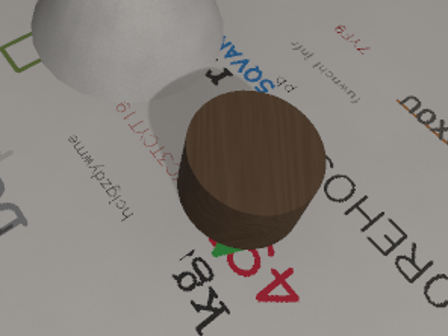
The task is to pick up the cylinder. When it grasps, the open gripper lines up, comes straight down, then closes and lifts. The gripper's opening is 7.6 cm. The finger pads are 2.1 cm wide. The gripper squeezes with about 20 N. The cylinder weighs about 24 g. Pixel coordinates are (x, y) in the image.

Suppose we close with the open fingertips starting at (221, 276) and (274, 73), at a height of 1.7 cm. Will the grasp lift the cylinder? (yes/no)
yes
